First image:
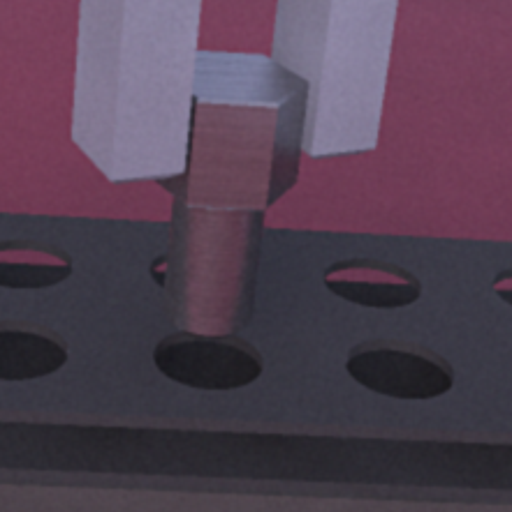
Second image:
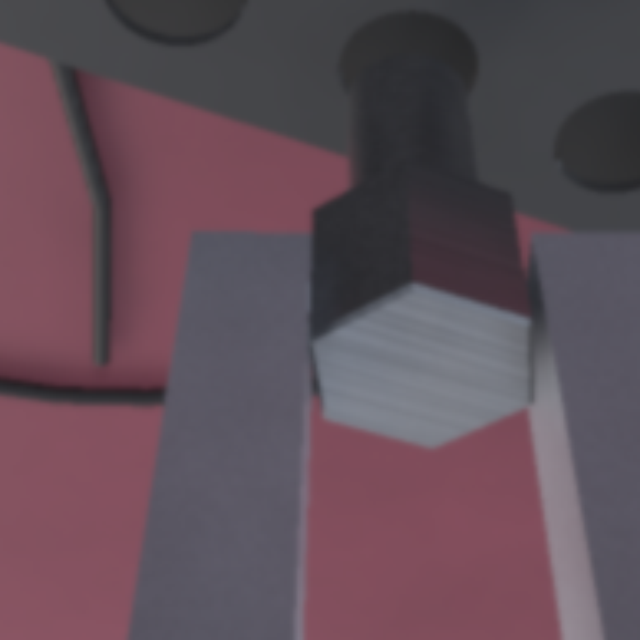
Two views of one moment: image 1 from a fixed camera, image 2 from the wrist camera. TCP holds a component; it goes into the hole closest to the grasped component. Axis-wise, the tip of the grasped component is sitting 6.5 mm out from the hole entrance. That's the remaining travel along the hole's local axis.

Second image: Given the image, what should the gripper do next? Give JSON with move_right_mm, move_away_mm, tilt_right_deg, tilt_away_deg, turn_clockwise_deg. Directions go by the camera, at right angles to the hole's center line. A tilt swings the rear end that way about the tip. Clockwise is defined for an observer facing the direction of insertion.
{"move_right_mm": 0.4, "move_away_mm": 1.2, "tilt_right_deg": 0, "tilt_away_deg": 0, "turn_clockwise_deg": 0}
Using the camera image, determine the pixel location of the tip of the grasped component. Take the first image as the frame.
[206, 322]
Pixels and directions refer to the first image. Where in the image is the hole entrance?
[208, 358]
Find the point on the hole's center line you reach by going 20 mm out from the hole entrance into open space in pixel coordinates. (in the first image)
[220, 253]
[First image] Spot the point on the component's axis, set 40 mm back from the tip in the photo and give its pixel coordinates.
[229, 100]
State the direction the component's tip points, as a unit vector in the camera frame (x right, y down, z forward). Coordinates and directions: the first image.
[-0.09, 0.92, 0.37]
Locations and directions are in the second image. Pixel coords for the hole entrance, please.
[408, 69]
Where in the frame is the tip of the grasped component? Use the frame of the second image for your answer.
[407, 92]
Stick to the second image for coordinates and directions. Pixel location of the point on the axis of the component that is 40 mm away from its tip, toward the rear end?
[421, 340]
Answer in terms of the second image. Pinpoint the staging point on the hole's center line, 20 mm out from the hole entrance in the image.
[415, 170]
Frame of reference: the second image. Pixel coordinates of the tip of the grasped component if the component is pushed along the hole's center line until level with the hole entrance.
[405, 61]
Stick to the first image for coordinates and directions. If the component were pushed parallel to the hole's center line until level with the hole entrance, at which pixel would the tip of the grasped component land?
[202, 355]
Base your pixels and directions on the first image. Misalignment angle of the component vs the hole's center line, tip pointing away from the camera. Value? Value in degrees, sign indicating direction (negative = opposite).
0.1
